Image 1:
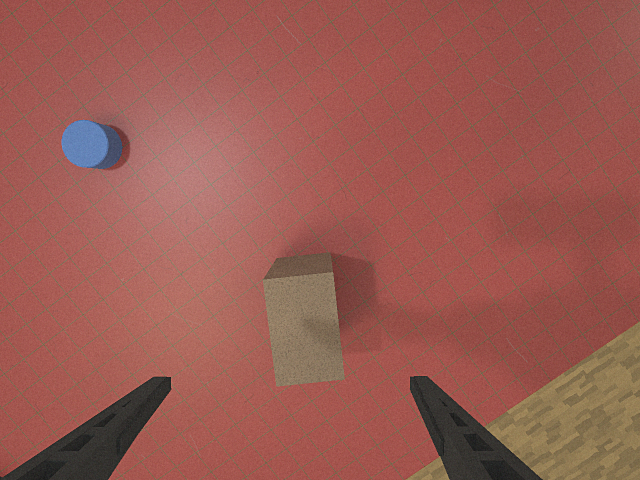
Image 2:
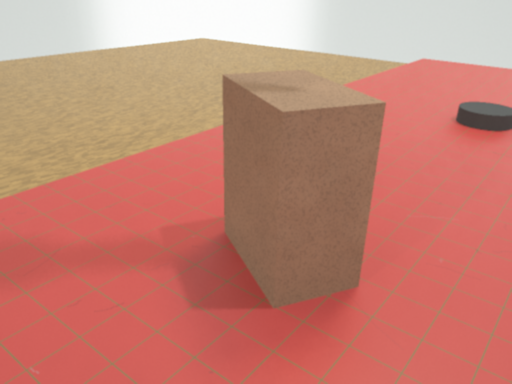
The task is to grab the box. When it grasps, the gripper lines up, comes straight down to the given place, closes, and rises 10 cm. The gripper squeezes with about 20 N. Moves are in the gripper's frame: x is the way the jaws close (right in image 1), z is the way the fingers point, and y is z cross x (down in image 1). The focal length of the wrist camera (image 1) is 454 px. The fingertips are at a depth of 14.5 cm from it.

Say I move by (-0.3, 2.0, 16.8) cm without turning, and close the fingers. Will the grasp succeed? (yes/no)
yes

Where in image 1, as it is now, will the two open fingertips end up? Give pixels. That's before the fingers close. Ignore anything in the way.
(247, 307) and (358, 307)

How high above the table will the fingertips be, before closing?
2.3 cm

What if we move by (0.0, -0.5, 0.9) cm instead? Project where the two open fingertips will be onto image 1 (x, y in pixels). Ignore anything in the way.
(179, 356) and (404, 356)

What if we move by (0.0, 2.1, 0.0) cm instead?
(174, 443) and (408, 443)
